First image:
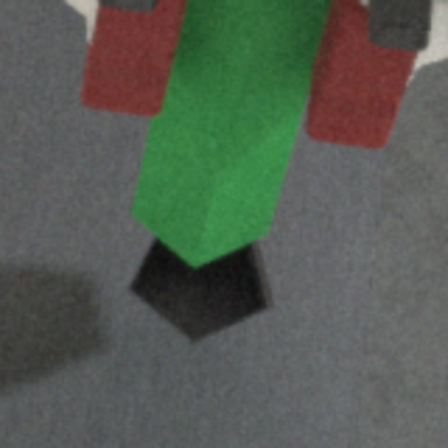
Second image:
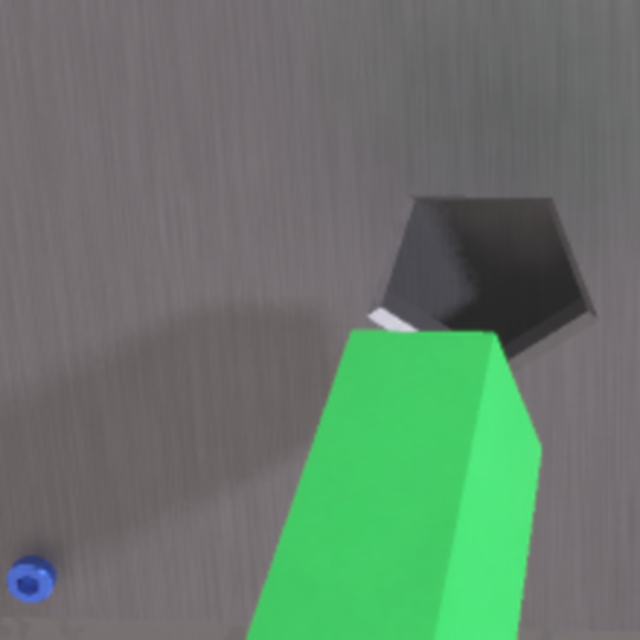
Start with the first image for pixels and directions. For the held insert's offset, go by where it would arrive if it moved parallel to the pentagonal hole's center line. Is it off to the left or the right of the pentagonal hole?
left
